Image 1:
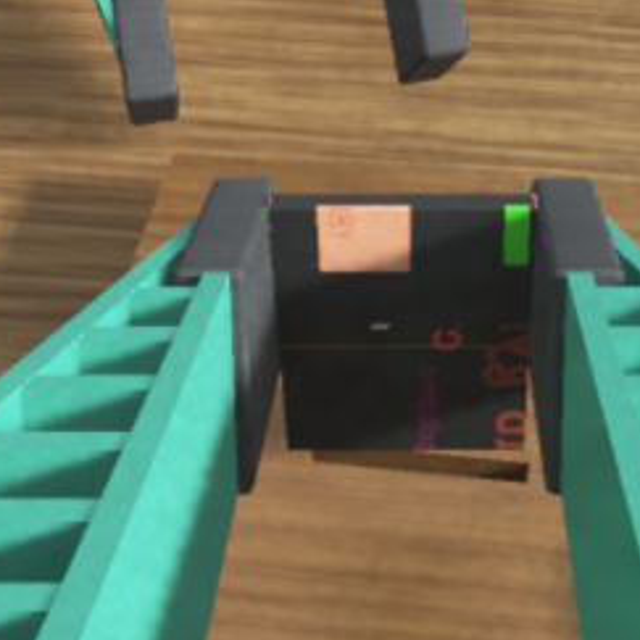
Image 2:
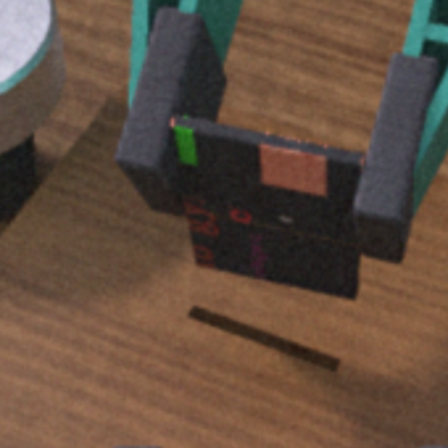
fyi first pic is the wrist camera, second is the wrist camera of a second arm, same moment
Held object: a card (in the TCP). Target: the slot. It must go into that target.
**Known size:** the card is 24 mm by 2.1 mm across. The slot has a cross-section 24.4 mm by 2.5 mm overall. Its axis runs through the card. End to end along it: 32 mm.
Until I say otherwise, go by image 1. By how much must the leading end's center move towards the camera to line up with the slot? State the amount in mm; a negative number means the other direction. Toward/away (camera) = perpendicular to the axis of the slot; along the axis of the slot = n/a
-3.9

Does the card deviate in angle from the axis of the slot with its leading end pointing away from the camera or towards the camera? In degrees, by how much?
8° towards

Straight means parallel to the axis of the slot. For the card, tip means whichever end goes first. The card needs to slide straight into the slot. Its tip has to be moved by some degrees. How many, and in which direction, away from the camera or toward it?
8 degrees, away from the camera.

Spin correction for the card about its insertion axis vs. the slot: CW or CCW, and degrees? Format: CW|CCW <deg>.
CW 8

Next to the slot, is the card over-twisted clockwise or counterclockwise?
counterclockwise

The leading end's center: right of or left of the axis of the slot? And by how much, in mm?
1.0 mm left

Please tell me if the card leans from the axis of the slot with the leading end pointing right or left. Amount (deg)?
2° left

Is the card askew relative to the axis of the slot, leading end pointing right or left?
Left
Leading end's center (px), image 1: (406, 443)
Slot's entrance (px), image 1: (416, 461)
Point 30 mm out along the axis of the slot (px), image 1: (404, 287)
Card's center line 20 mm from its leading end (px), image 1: (403, 298)
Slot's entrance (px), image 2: (263, 338)
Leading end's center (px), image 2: (276, 278)
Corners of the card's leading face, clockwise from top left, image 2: (200, 254), (359, 290), (355, 302), (195, 266)
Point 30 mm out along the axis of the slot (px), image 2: (268, 202)
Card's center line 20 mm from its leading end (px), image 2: (271, 197)
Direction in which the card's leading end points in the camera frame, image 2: [0.01, 0.49, 0.87]
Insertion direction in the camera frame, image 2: [-0.06, 0.60, 0.80]
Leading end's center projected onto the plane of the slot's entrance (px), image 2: (274, 318)
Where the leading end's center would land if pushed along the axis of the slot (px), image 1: (410, 495)
